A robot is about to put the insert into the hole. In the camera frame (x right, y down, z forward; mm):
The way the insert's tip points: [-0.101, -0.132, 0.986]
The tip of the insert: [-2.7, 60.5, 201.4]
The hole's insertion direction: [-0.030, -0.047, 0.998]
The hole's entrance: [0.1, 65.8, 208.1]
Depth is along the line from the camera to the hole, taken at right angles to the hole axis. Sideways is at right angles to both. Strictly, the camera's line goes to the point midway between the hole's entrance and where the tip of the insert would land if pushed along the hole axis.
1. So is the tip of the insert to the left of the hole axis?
Yes
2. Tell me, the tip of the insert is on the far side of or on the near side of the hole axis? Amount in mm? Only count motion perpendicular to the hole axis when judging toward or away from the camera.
5.8 mm to the near side
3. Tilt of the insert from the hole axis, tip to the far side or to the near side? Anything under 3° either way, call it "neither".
Near side
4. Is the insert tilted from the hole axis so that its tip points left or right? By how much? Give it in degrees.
3.8° left
